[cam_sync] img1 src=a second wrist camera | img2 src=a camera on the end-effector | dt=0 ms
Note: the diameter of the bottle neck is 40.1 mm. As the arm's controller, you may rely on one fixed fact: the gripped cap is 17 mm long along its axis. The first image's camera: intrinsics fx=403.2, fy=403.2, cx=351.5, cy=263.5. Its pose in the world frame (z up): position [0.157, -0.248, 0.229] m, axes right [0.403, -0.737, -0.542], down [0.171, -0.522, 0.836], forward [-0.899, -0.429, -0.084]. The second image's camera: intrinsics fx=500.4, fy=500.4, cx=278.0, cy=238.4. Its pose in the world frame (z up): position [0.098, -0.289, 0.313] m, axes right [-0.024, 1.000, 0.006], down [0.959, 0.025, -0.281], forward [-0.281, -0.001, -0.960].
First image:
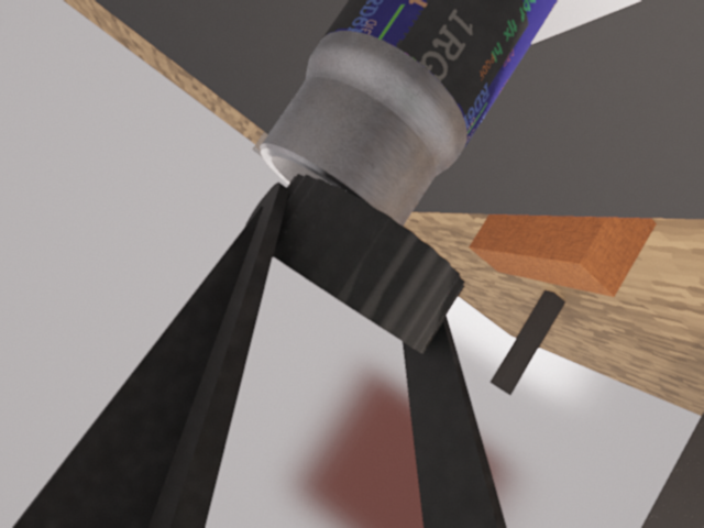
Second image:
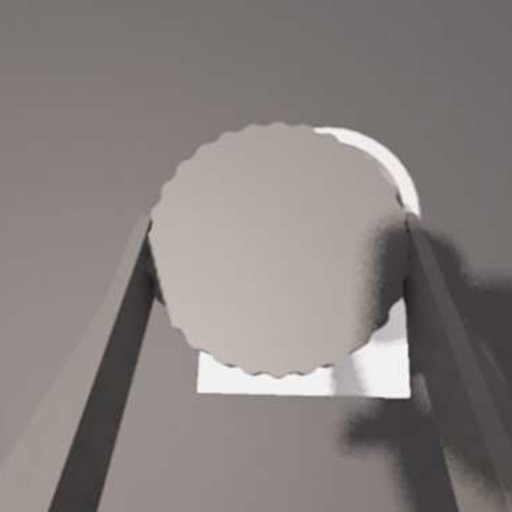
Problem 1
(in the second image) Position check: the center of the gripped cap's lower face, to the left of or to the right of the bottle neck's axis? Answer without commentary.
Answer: Left

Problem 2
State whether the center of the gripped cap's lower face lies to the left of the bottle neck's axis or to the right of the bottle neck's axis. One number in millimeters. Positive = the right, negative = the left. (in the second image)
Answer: -8.4

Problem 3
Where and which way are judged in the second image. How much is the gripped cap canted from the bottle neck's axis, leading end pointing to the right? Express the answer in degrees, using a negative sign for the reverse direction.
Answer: 0

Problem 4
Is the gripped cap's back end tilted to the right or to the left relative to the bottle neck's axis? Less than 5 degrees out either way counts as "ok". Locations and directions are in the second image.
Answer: ok

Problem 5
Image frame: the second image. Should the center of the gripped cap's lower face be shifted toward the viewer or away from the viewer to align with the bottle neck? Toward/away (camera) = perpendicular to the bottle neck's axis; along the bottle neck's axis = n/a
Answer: Away

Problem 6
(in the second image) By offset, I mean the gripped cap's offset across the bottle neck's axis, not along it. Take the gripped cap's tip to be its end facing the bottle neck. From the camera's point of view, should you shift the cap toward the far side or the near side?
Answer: The far side
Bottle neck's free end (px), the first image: (326, 198)
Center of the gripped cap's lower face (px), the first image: (377, 234)
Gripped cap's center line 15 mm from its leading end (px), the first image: (341, 288)
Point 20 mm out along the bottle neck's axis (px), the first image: (282, 264)
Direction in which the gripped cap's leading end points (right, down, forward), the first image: [0.55, -0.83, 0.08]
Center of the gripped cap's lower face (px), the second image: (278, 264)
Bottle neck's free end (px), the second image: (329, 208)
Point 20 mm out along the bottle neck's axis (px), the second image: (341, 170)
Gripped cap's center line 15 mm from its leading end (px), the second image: (278, 243)
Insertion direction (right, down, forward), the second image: [-0.01, 0.28, 0.96]
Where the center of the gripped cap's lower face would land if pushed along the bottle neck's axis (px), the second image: (278, 266)
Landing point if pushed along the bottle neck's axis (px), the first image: (381, 227)
